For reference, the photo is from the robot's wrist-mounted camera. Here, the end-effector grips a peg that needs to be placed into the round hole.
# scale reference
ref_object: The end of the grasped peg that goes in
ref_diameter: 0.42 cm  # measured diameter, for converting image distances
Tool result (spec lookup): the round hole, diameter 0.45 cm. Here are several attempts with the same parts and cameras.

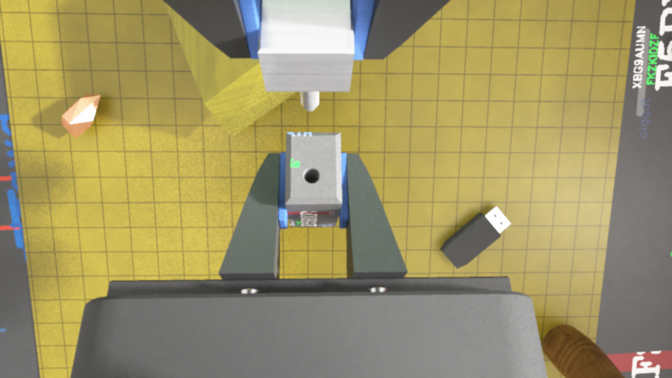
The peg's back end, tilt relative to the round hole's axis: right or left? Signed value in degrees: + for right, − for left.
-1
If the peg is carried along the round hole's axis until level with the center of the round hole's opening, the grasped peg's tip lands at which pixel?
x=309, y=148
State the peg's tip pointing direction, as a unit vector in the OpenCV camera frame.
[-0.03, 0.31, 0.95]

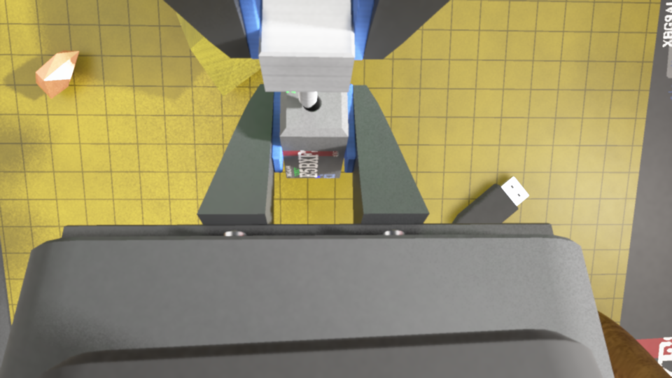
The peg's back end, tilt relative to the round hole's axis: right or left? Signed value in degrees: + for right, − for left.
0
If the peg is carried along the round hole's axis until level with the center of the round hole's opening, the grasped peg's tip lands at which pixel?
x=307, y=105
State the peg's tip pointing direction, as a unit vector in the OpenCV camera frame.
[-0.05, 0.27, 0.96]

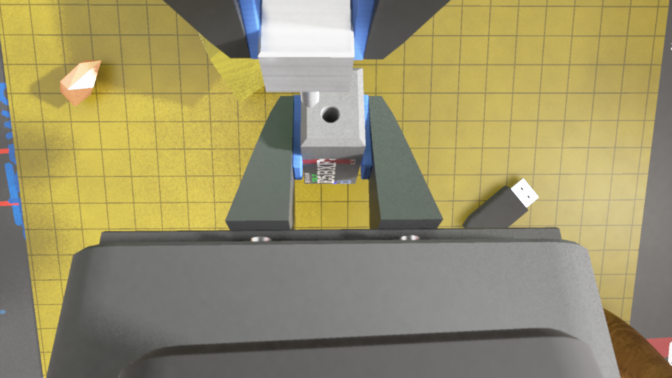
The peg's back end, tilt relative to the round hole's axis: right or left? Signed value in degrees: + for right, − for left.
0
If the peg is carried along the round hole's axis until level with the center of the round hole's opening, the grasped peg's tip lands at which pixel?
x=310, y=116
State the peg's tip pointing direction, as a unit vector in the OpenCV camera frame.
[-0.03, 0.27, 0.96]

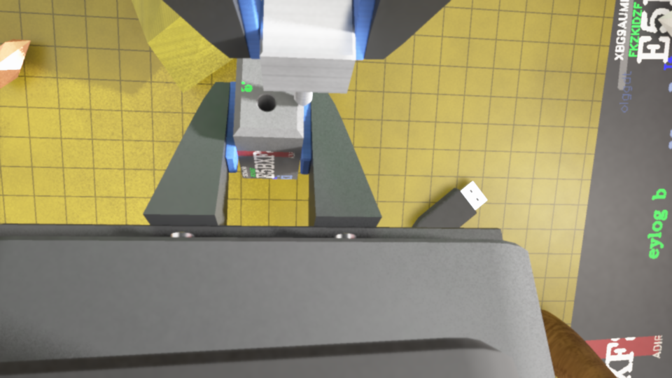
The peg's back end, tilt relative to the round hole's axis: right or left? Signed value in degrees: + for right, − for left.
-2
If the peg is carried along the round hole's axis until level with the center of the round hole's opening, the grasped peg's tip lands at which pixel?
x=302, y=103
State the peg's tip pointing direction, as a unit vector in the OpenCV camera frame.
[-0.09, 0.26, 0.96]

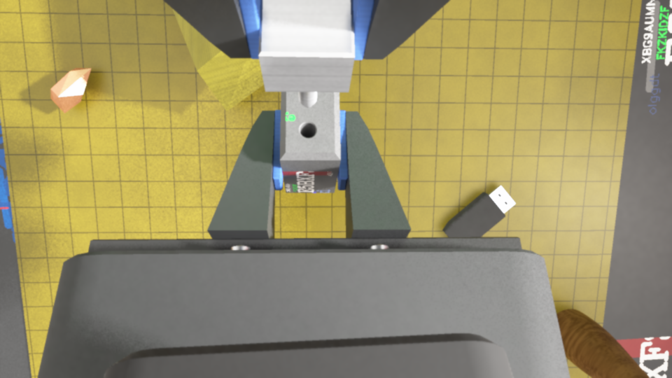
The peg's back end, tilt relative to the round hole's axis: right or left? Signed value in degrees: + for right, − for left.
0
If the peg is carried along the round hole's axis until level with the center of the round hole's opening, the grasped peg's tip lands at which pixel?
x=307, y=130
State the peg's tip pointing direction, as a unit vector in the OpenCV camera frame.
[-0.05, 0.27, 0.96]

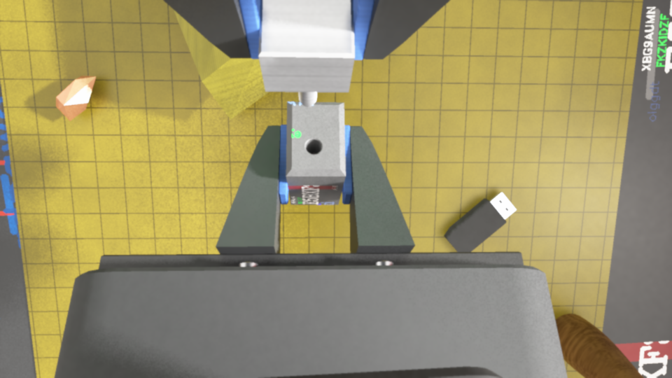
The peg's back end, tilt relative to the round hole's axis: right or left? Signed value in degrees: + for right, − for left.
0
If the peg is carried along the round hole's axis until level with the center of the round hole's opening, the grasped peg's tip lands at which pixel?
x=308, y=134
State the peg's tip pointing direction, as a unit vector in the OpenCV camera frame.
[-0.05, 0.27, 0.96]

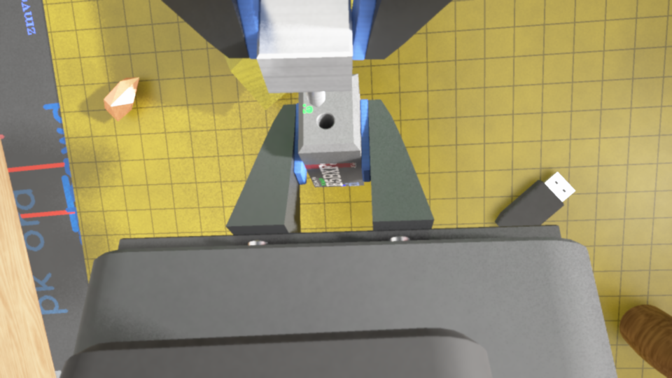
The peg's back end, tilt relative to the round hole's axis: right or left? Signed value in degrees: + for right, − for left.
+4
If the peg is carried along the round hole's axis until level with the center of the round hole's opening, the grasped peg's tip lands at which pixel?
x=322, y=123
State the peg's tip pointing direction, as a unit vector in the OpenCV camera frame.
[0.03, 0.26, 0.96]

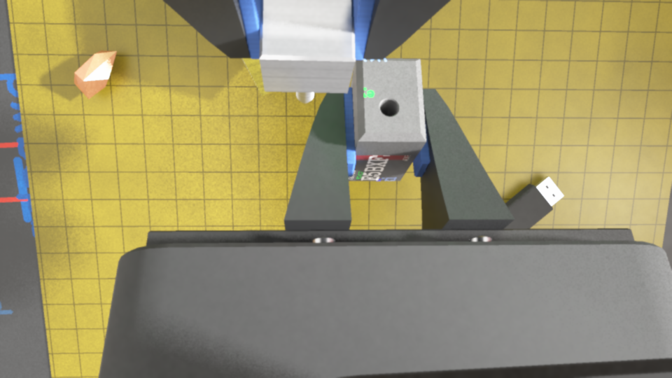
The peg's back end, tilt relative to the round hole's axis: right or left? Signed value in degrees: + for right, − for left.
+2
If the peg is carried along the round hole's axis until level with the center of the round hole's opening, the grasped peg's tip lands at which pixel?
x=304, y=99
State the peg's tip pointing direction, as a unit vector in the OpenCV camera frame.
[-0.08, 0.23, 0.97]
